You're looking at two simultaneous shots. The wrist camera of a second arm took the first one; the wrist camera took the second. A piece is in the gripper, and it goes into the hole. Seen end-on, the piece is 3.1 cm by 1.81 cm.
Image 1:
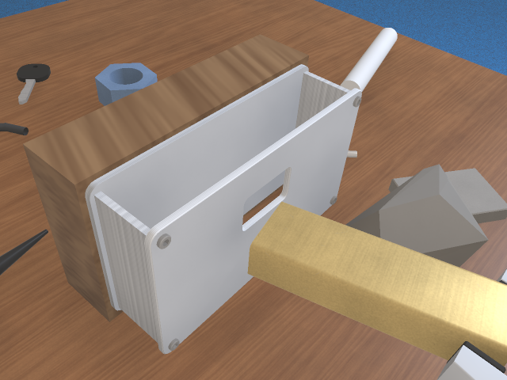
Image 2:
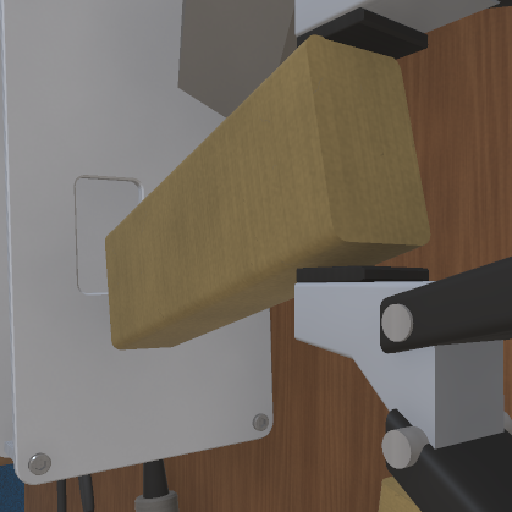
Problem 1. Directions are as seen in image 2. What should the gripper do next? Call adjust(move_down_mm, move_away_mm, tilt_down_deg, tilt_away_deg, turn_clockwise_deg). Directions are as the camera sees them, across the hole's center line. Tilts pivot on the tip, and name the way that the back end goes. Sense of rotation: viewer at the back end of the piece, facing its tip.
adjust(-15.5, -2.4, 13, 0, -2)
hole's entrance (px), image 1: (267, 198)
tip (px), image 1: (265, 236)
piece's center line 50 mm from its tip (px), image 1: (383, 283)
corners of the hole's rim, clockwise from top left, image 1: (244, 201), (291, 166), (286, 196), (242, 232)
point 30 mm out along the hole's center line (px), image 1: (323, 233)
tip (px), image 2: (142, 290)
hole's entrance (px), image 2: (111, 235)
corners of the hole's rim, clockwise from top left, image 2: (75, 176), (141, 180), (145, 290), (79, 293)
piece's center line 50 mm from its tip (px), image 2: (228, 233)
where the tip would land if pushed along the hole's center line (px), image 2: (125, 290)
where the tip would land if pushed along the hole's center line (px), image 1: (244, 222)
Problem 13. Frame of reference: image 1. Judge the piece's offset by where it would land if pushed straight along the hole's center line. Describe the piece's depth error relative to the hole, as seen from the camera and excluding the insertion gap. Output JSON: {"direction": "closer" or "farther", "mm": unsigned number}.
{"direction": "closer", "mm": 7}
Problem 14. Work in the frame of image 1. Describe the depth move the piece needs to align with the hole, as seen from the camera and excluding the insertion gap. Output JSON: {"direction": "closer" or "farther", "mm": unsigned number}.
{"direction": "farther", "mm": 7}
